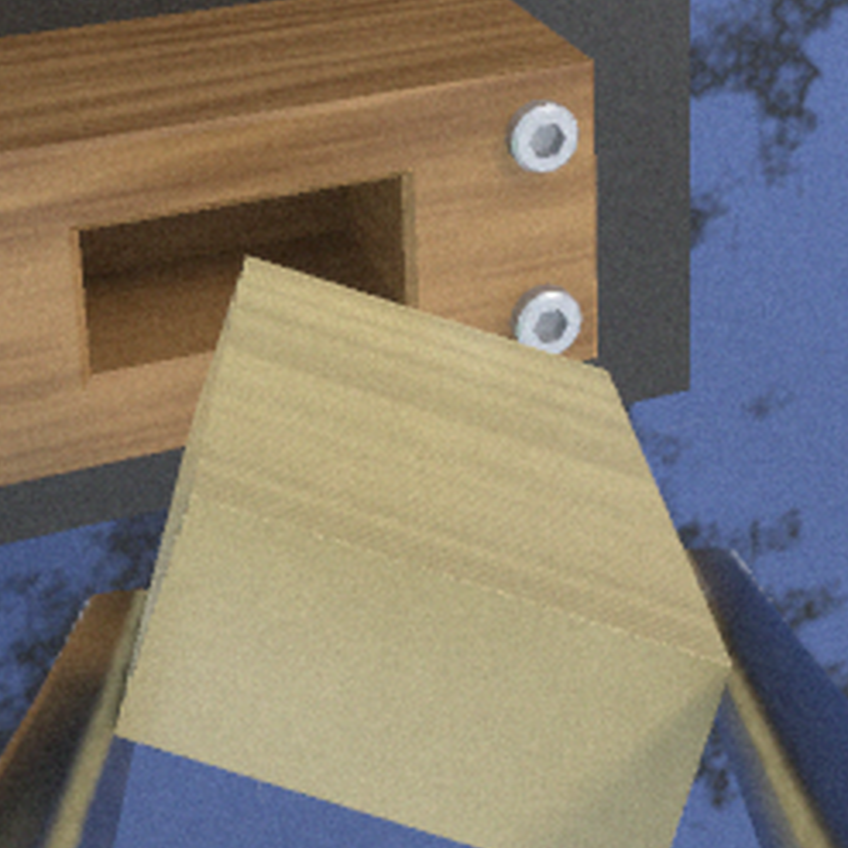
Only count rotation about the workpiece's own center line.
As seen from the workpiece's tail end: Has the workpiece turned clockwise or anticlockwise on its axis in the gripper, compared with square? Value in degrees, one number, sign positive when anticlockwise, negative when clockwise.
-22
